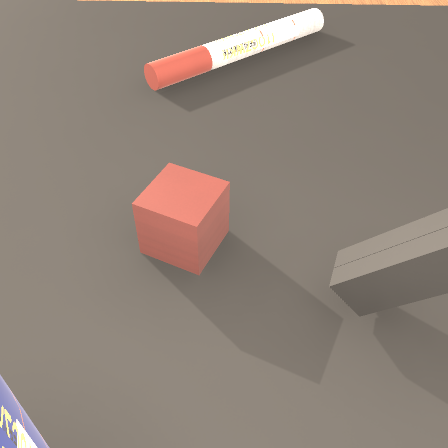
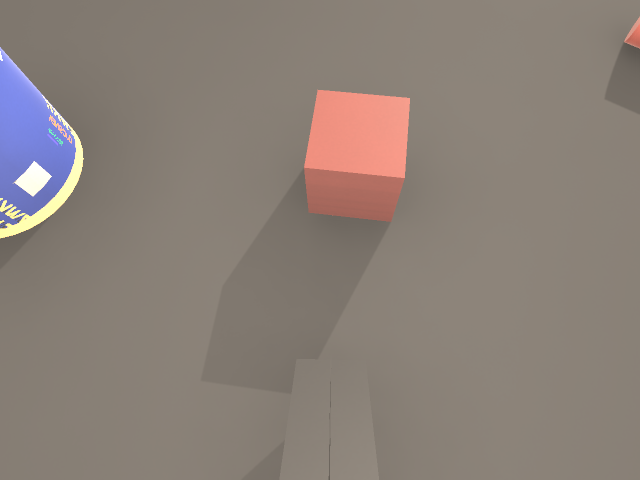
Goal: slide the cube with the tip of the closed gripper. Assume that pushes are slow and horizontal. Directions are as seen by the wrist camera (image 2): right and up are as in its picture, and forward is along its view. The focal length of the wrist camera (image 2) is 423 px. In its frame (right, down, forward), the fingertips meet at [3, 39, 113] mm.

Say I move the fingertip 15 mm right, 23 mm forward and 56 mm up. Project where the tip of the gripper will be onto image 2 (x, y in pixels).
[374, 187]

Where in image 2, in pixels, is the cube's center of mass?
[356, 158]

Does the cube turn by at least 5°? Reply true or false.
true

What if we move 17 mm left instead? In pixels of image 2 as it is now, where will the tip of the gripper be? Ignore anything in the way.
[266, 386]
